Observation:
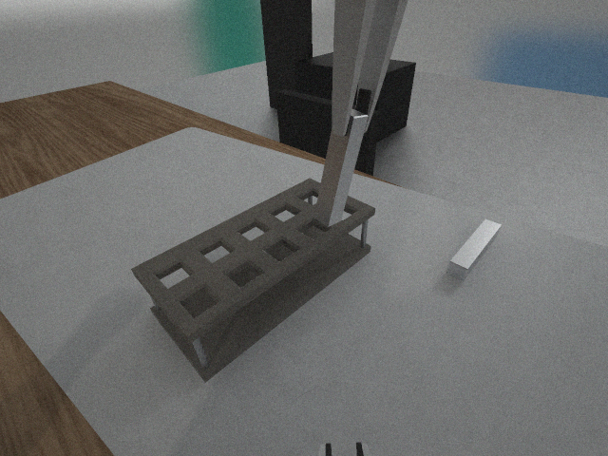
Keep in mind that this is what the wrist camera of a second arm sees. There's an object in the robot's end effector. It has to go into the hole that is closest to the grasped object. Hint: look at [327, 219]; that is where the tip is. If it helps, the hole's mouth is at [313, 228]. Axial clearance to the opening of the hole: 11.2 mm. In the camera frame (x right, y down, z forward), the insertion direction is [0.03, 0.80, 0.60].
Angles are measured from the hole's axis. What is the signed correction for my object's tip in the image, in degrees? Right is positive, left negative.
10°

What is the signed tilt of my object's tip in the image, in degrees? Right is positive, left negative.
-10°
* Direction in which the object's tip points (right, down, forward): [-0.15, 0.81, 0.56]
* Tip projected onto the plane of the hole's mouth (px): [327, 231]

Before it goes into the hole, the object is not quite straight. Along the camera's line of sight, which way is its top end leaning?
Away from the camera

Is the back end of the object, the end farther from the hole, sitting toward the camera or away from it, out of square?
Away from it
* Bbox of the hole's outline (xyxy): [297, 218, 329, 238]

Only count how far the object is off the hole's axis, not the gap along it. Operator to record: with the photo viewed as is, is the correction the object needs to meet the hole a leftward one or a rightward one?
Leftward

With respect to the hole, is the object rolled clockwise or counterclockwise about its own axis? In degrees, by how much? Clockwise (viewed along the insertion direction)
0°
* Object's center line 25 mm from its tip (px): [333, 191]
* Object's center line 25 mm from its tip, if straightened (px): [327, 191]

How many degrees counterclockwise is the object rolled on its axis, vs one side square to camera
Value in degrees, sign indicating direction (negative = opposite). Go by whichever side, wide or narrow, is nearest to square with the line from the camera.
-35
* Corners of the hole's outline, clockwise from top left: [297, 228], [312, 218], [329, 227], [313, 238]

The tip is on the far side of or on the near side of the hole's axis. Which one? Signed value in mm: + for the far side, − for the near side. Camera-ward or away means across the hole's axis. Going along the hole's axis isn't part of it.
-5

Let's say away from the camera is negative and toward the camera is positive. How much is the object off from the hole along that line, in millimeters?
+5 mm
